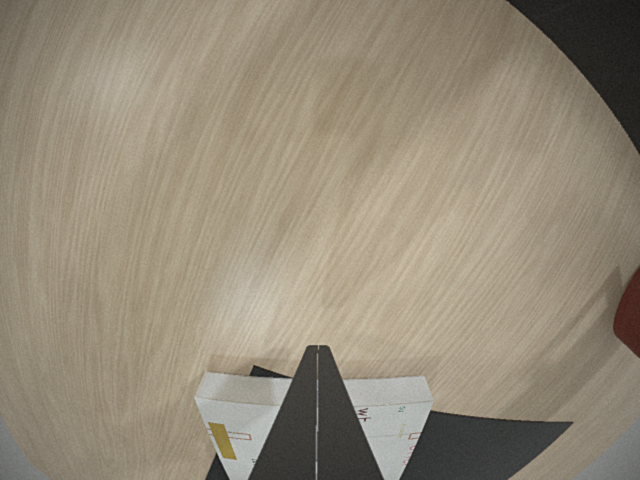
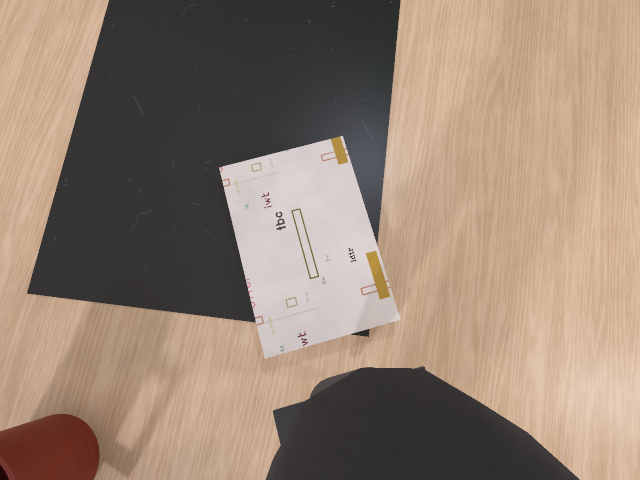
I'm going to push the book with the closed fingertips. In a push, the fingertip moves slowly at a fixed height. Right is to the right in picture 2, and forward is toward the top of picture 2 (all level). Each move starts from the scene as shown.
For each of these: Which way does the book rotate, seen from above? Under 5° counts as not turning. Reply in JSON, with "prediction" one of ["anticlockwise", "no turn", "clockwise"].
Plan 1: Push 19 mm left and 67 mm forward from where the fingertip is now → {"prediction": "no turn"}
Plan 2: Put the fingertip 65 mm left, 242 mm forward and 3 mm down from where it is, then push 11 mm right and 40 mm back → {"prediction": "no turn"}
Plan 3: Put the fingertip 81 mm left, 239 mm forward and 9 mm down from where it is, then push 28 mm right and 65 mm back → {"prediction": "no turn"}
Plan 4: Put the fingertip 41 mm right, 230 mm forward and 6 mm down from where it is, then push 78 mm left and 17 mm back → {"prediction": "anticlockwise"}
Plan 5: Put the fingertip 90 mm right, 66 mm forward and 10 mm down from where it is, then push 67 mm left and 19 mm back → {"prediction": "clockwise"}
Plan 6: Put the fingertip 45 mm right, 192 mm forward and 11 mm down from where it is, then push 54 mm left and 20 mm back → {"prediction": "anticlockwise"}
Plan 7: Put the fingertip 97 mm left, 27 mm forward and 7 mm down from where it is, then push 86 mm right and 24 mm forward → {"prediction": "anticlockwise"}
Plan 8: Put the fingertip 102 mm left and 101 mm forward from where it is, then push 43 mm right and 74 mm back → {"prediction": "anticlockwise"}
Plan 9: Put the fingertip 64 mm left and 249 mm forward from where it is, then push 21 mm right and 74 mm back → {"prediction": "no turn"}
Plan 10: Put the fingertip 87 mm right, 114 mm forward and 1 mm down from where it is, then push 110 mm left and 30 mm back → {"prediction": "clockwise"}
